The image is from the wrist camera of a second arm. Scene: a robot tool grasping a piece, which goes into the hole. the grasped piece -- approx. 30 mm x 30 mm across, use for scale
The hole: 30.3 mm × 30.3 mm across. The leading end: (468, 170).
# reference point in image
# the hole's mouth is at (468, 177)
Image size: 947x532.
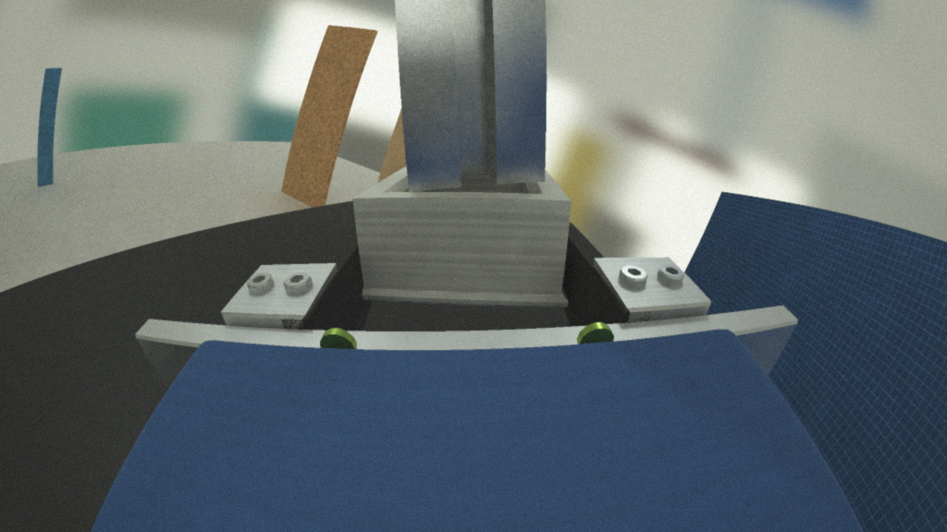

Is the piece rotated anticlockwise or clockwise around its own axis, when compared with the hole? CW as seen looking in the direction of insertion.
anticlockwise

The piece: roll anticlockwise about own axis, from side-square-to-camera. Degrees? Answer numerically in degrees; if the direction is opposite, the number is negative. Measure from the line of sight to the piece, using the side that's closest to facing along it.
8.2

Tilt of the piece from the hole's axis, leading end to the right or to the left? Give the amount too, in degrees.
2.0 degrees right

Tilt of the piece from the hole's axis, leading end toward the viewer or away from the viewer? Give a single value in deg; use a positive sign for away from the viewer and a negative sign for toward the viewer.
4.7

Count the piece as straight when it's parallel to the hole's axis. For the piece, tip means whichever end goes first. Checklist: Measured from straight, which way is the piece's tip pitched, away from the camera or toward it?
The tip is pitched 4.7° away from the camera.

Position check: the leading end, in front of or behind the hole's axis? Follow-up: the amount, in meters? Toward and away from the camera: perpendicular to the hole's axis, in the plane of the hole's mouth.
0.0000 m

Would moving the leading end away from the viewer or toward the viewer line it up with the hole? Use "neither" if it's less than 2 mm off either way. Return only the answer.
neither

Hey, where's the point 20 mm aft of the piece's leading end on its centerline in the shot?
(465, 92)

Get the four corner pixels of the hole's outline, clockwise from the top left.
(393, 190), (422, 169), (523, 170), (532, 191)

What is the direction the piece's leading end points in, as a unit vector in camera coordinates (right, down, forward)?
[0.03, 0.87, 0.49]

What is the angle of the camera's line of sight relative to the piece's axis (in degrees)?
76.5

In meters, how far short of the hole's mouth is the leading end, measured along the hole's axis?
0.0020 m

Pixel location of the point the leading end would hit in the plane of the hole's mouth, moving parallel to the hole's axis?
(468, 177)

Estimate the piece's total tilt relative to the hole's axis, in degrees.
5.1
